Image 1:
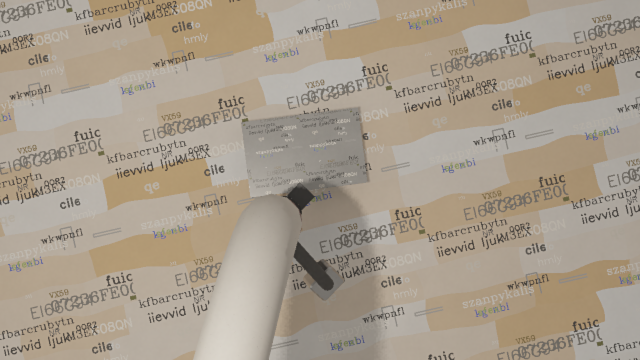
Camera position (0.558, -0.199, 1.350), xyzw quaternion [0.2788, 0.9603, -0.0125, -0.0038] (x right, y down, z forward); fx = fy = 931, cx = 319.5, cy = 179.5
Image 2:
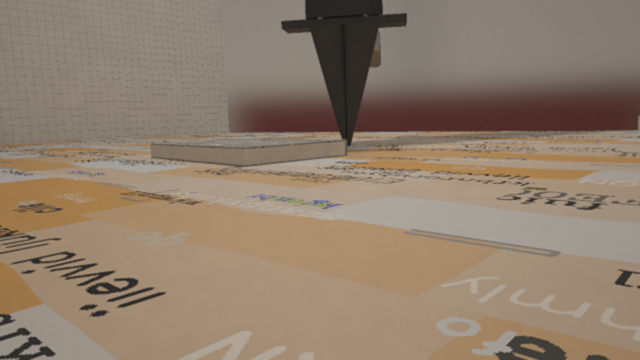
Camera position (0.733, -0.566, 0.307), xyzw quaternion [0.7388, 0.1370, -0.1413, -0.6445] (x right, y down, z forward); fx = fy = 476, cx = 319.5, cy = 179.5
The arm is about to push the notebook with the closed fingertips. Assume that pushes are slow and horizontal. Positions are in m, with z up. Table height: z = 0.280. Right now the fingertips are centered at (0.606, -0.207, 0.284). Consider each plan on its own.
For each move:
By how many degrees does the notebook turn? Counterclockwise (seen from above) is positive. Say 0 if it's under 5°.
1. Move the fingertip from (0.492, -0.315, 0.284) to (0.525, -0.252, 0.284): -20
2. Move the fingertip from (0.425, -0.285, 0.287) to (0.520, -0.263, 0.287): -16
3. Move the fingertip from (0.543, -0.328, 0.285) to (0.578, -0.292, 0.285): 20
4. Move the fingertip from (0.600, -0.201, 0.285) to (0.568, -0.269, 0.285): -25
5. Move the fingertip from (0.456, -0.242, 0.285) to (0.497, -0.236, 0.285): -7
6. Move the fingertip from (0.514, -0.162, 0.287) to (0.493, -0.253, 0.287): 34
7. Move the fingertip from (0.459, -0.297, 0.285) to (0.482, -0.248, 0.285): -17
